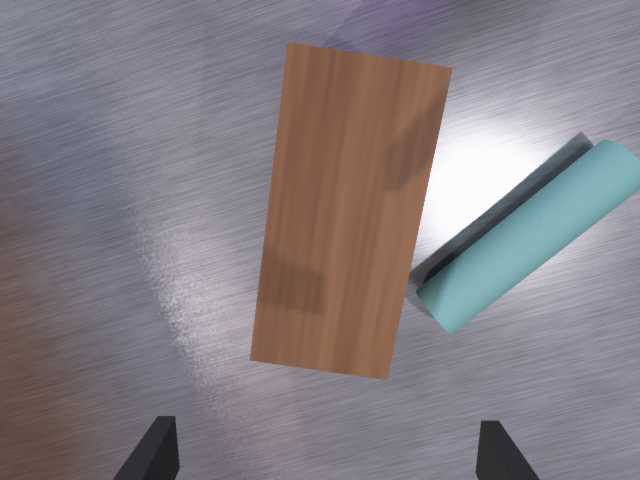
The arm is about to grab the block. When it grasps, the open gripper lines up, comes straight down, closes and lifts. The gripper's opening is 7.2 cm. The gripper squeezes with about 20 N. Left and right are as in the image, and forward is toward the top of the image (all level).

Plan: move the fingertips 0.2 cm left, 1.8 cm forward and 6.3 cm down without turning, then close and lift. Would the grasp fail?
Yes
